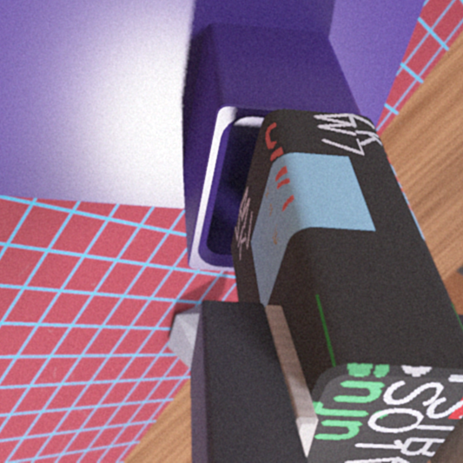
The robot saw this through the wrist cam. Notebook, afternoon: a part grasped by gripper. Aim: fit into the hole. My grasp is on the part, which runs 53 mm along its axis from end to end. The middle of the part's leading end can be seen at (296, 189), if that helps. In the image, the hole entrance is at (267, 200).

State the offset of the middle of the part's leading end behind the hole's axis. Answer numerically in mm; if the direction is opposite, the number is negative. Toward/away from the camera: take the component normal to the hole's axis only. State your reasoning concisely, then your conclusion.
Leading end at (296, 189), hole at (267, 200)
Gap along the axis ≈ 7.6 mm
Pushed straight in, it lands at (289, 165)
Its miss has a component of 29.8 px toward the viewer
Scale that way ≈ 3.76 px/mm
Offset = 29.8 / 3.76 = 7.9 mm
Answer: -7.9
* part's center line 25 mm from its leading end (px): (322, 290)
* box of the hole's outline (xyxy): [204, 121, 343, 265]
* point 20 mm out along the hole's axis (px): (282, 272)
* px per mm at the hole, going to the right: 4.9
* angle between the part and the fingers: 13°
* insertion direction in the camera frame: [-0.02, -0.67, 0.74]
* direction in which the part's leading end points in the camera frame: [-0.01, -0.67, 0.74]
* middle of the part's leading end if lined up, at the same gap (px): (273, 225)
